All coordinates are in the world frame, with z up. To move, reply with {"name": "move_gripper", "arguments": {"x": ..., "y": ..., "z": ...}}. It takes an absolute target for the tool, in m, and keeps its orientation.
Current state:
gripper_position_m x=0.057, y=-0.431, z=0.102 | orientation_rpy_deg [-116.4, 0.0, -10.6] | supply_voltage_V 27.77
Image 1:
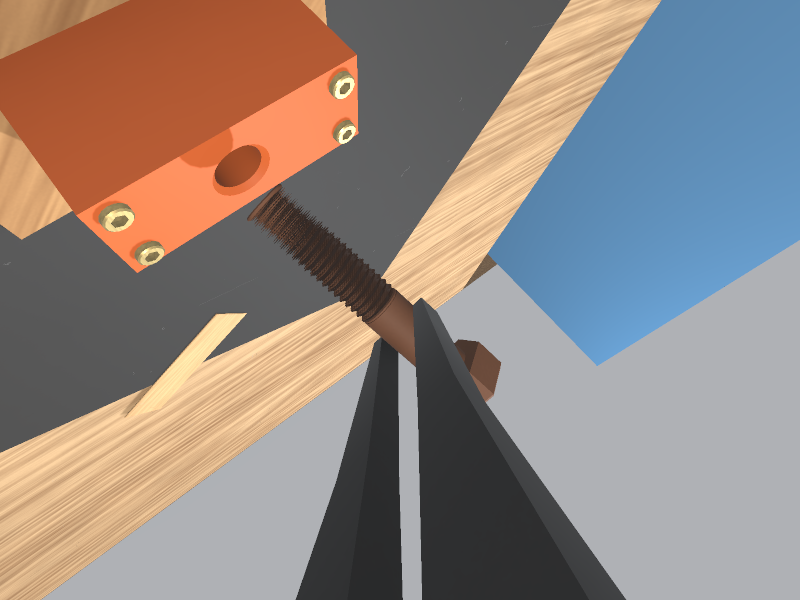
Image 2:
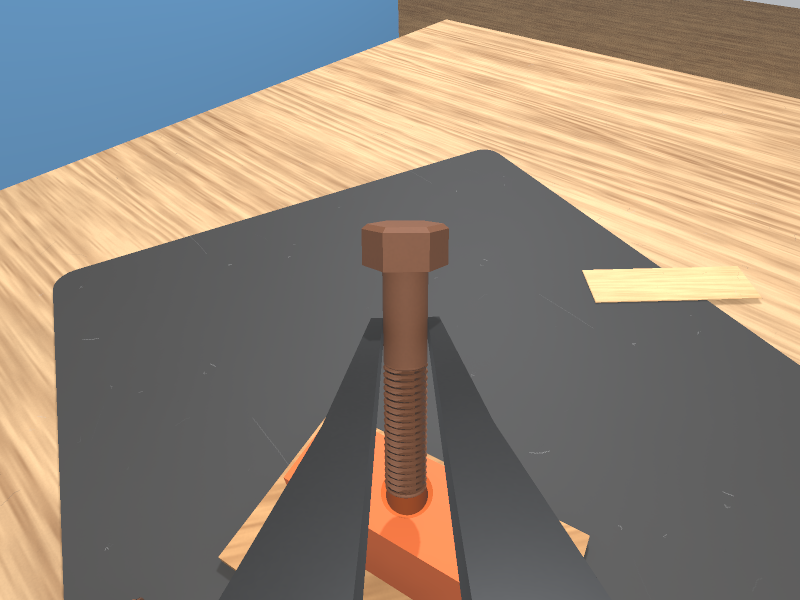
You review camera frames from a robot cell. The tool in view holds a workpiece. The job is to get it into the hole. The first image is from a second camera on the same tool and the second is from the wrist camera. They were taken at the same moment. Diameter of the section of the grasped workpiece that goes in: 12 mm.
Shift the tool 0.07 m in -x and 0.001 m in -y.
{"name": "move_gripper", "arguments": {"x": -0.013, "y": -0.432, "z": 0.102}}
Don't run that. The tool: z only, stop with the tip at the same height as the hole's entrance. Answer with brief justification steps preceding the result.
Now at x=0.057, y=-0.431, z=0.102
Move by x=0.000, y=0.000, z=-0.012
x: 0.057 + 0.000 = 0.057
y: -0.431 + 0.000 = -0.431
z: 0.102 - 0.012 = 0.090
Final answer: {"name": "move_gripper", "arguments": {"x": 0.057, "y": -0.431, "z": 0.090}}
